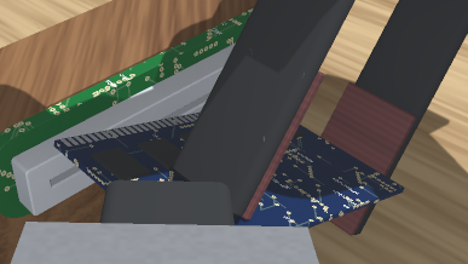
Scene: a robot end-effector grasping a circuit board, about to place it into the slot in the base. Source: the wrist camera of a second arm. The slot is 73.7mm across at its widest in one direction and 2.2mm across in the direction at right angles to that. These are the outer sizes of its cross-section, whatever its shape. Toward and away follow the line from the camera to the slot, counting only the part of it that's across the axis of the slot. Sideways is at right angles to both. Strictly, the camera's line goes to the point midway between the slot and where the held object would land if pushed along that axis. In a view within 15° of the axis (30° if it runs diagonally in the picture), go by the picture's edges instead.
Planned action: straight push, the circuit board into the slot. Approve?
Not yet. Twist the circuit board 18° counterclockwise, as seen from its rear end. Then slide it straight in.
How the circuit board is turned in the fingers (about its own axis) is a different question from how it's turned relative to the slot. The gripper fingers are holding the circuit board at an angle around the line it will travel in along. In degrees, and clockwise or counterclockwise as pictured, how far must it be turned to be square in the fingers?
21 degrees, clockwise
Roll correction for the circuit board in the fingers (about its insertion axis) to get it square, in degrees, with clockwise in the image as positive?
21°
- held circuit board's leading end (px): (168, 120)
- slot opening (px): (167, 120)
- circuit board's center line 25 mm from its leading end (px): (231, 164)
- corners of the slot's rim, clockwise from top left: (54, 178), (261, 65), (261, 71), (55, 185)
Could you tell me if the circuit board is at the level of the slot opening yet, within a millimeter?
yes
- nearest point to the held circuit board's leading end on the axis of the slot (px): (168, 120)
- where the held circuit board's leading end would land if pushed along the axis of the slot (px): (167, 119)
